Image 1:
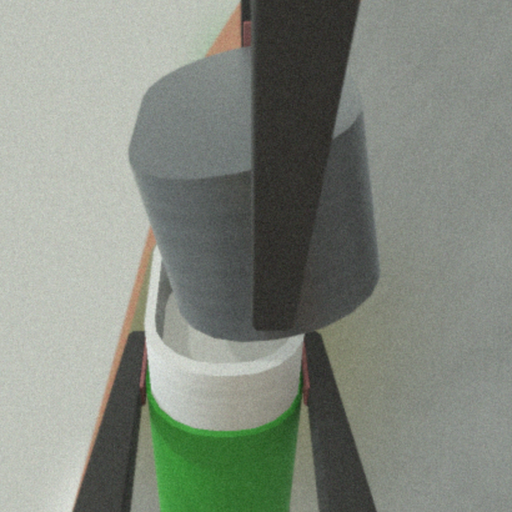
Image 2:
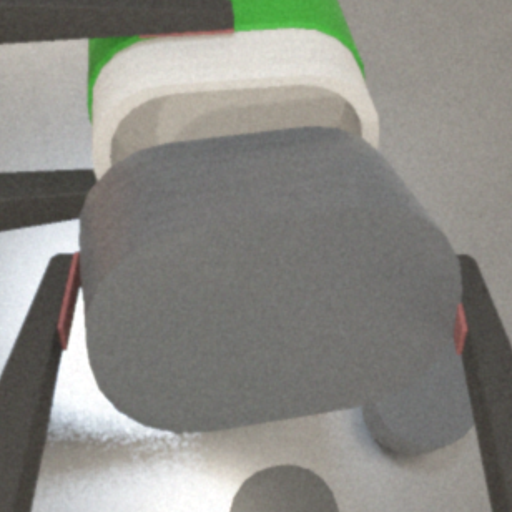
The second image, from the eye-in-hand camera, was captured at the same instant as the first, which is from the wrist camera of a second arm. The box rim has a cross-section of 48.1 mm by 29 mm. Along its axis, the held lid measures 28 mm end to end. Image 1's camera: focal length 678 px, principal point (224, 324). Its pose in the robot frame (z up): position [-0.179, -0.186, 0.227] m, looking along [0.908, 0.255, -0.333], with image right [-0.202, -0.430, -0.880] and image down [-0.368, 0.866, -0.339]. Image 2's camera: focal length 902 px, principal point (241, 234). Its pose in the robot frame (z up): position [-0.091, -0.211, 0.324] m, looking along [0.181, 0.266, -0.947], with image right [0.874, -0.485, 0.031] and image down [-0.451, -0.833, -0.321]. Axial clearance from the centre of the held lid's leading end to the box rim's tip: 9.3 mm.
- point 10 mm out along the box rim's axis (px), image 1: (224, 242)
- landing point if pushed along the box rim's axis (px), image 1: (271, 286)
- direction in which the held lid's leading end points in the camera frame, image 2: [-0.18, -0.49, 0.85]
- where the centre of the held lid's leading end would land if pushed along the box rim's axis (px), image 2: (235, 193)
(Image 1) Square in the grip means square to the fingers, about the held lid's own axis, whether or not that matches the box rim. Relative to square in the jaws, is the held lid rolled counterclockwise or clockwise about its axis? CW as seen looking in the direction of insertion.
counterclockwise
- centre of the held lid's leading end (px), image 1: (273, 246)
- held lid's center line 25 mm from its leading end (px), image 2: (274, 313)
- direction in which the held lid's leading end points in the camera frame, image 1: [0.23, 0.77, 0.60]
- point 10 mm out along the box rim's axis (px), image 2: (244, 191)
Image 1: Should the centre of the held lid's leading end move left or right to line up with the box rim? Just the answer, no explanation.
left
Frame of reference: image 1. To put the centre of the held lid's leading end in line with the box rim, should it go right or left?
left
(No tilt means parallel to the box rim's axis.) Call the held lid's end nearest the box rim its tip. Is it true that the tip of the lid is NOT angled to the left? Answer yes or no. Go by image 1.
yes
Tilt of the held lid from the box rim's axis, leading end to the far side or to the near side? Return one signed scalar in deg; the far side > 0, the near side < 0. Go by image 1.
-3.7
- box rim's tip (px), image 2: (237, 152)
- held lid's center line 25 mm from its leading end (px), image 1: (244, 116)
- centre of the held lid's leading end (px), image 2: (241, 229)
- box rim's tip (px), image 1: (224, 285)
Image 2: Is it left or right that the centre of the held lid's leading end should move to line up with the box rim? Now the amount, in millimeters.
right, 1.6 mm
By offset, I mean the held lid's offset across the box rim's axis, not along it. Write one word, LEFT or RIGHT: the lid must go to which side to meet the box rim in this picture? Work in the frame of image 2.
RIGHT
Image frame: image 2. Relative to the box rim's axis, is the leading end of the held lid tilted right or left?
left
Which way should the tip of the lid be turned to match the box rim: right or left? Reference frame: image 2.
Right
